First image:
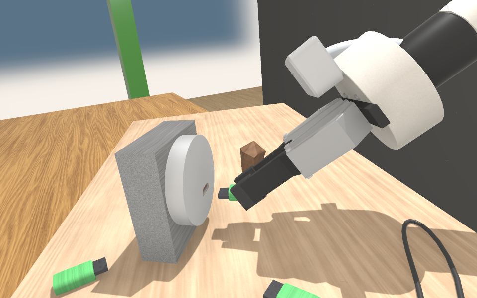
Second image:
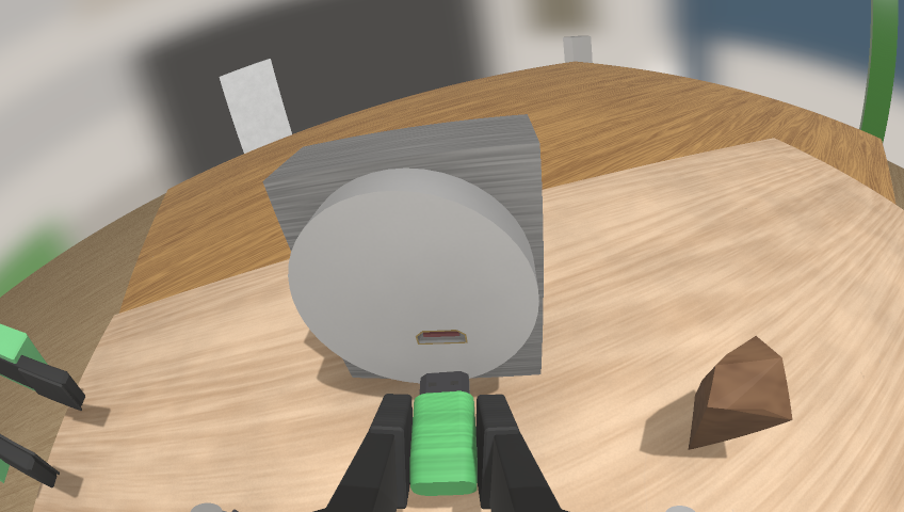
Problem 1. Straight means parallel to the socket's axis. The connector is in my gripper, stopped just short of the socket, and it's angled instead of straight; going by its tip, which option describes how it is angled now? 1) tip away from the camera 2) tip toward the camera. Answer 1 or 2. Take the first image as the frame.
2

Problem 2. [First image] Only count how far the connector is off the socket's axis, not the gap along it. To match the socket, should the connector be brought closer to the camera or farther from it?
Closer

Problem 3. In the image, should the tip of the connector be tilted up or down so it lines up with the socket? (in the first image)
up

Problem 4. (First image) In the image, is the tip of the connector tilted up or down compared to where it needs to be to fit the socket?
down

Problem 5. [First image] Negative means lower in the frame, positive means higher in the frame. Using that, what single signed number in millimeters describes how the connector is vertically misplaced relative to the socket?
-3.4 mm

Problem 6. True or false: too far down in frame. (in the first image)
True

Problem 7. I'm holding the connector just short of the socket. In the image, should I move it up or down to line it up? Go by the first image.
up
